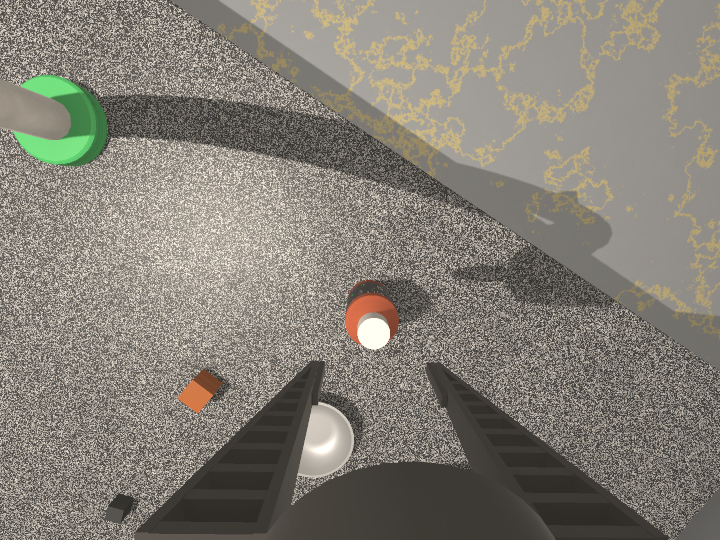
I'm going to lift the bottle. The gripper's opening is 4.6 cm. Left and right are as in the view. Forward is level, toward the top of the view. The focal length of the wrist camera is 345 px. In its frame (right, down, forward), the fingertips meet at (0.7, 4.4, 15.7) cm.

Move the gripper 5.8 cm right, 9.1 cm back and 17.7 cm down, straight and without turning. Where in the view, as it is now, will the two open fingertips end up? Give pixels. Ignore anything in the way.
(400, 378) and (446, 378)

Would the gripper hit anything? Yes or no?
No
